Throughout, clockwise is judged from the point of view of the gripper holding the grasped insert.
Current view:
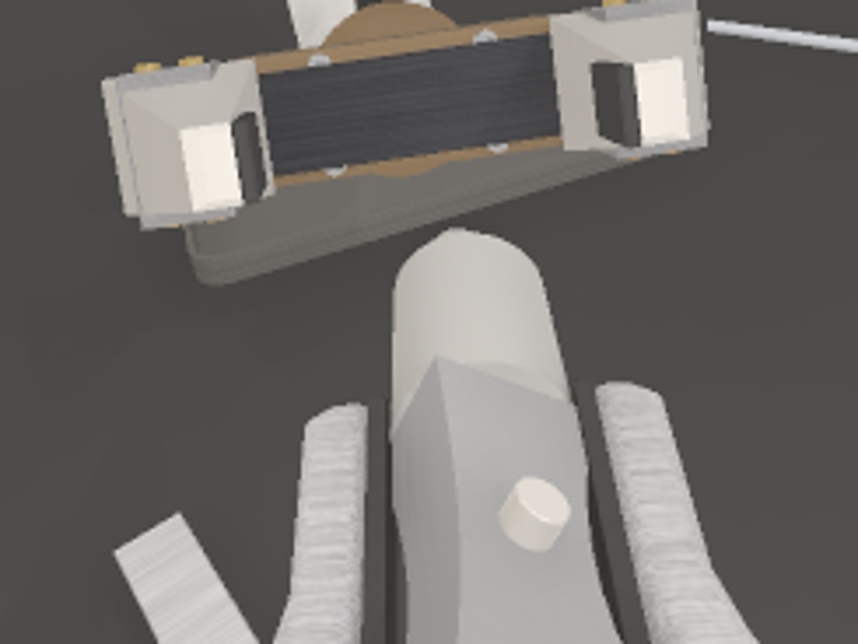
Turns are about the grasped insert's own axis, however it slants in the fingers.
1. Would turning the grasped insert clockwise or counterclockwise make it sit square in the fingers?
Counterclockwise
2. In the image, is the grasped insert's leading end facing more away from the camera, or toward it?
Away
